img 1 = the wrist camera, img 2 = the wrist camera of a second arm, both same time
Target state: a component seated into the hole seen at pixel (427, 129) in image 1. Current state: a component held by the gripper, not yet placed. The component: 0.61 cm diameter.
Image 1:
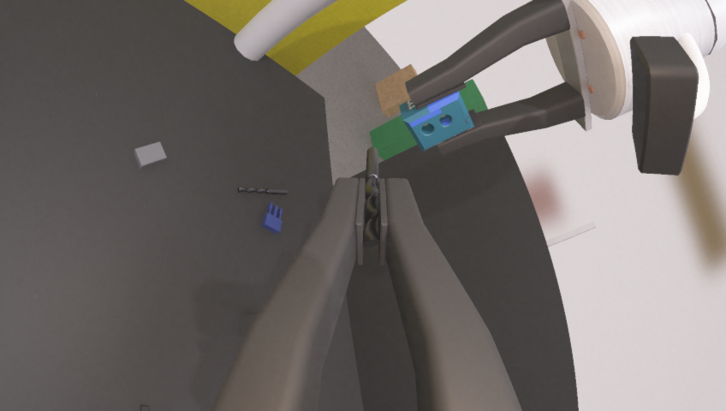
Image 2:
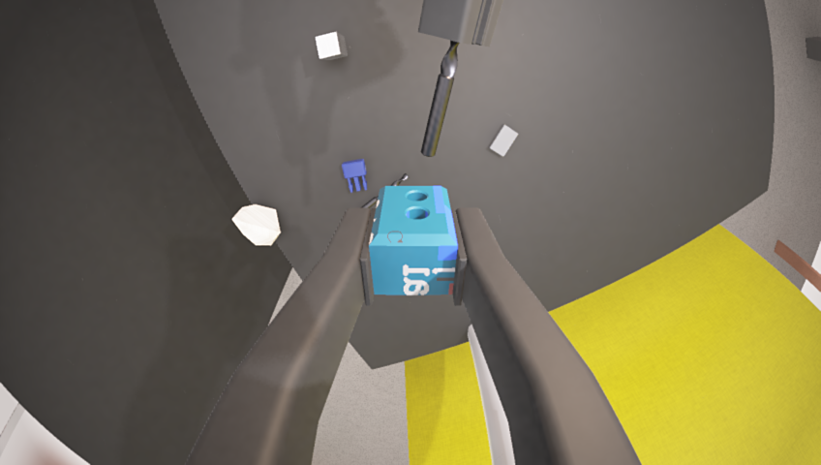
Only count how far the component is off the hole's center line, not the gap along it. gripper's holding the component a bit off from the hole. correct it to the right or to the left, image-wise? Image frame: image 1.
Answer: to the right
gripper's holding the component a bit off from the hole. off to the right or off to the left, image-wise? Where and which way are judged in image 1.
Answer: to the left
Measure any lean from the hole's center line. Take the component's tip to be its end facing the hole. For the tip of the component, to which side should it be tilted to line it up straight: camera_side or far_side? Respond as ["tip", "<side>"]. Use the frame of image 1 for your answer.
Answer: ["tip", "camera_side"]
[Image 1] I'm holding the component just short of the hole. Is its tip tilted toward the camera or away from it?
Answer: Away from the camera.
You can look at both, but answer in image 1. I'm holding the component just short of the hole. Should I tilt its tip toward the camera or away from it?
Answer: Toward the camera.
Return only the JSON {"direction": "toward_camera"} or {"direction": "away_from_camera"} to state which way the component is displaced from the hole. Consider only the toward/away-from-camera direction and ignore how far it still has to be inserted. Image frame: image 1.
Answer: {"direction": "away_from_camera"}
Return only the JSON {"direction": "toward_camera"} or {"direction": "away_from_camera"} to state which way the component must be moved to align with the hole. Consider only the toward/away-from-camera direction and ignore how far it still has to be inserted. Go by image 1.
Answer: {"direction": "toward_camera"}
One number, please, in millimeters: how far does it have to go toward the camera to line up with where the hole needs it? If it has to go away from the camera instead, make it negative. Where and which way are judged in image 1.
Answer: +5.6 mm
